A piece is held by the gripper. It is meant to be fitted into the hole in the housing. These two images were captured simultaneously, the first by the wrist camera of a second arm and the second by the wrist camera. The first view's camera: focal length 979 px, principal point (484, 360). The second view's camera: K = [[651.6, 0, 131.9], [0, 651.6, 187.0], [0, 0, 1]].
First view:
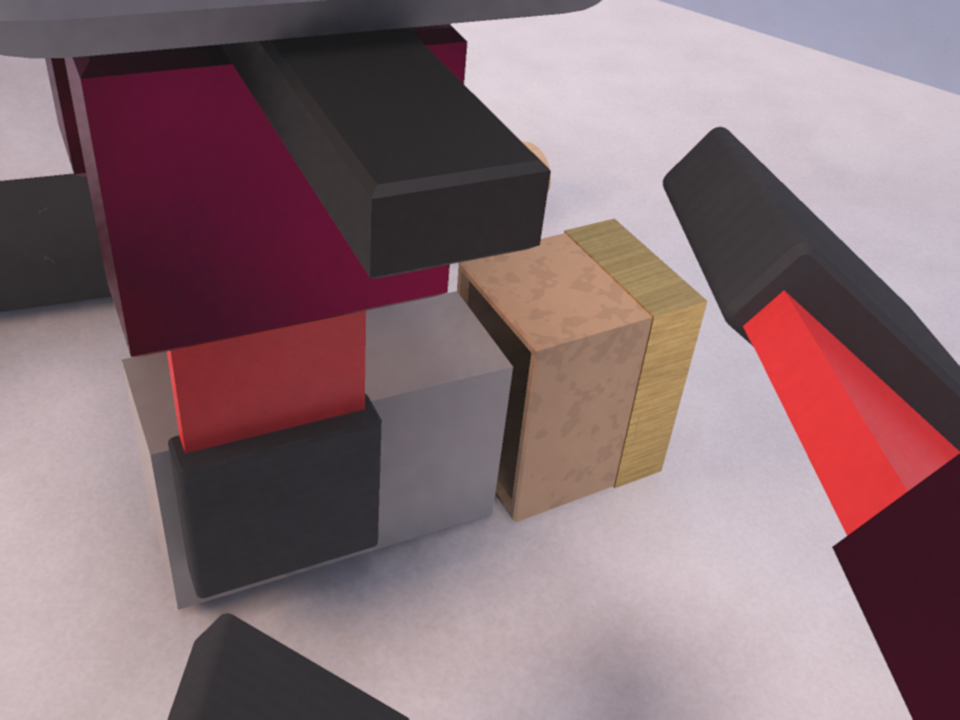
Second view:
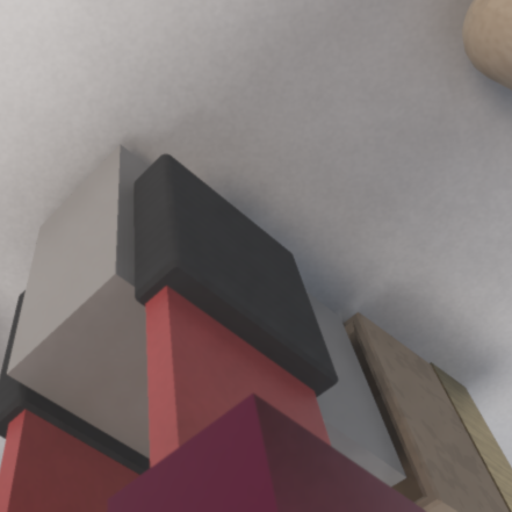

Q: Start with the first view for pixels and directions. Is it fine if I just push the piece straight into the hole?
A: Not yet. Swing the piece's rear end 3° toward the bottom of the picture, pivoting on its tip. Shift the piece 1.1 mm toward the top of the picture and 1.2 mm toward the viewer. Then slide it straight in.
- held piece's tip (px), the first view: (474, 405)
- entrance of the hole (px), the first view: (486, 394)
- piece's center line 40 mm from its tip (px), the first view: (218, 470)
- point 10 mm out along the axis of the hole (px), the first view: (428, 411)
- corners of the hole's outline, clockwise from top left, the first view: (463, 279), (527, 354), (507, 503), (453, 426)
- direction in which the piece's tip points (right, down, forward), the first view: [0.90, -0.21, 0.38]
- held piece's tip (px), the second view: (319, 419)
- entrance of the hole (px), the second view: (330, 433)
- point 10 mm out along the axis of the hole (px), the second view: (284, 404)
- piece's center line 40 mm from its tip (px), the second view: (124, 283)
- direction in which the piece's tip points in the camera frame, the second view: [0.75, 0.57, 0.33]
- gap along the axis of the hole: 1.9 mm
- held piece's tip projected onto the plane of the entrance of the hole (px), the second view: (328, 425)
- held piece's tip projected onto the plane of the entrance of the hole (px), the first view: (485, 401)
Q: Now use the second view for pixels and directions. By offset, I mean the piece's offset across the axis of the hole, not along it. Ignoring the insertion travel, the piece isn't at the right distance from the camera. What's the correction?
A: Bring it closer to the camera.
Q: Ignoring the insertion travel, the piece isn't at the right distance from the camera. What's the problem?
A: It's too far from the camera.
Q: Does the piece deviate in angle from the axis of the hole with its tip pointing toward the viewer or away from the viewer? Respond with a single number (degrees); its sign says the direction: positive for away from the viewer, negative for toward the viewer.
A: 2
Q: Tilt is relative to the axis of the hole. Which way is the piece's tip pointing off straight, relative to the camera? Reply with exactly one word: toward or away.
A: away
